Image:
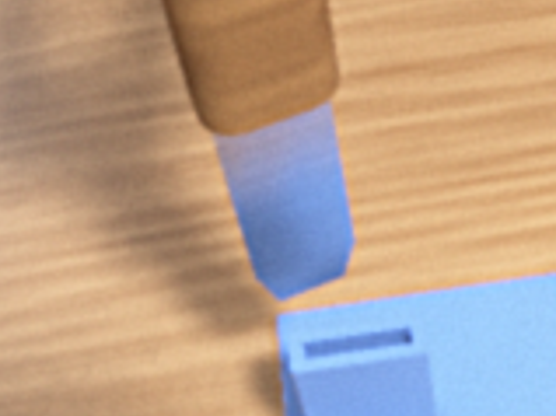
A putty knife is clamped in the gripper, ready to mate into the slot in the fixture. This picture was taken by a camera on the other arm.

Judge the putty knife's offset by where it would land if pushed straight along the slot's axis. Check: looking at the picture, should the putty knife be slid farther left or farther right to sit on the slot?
Farther right

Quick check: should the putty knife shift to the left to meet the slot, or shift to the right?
It should shift to the right.

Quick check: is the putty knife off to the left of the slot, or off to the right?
It's off to the left.

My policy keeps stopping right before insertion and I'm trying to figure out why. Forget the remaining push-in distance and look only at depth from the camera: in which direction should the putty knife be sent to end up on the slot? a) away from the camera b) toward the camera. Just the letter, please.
b

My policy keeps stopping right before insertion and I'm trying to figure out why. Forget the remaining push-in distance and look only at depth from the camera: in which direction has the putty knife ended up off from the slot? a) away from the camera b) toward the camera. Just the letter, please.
a

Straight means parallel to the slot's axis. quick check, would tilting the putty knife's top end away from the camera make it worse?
no

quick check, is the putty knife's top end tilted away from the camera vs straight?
no

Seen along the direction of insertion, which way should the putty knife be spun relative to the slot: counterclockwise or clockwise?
It should be spun clockwise.
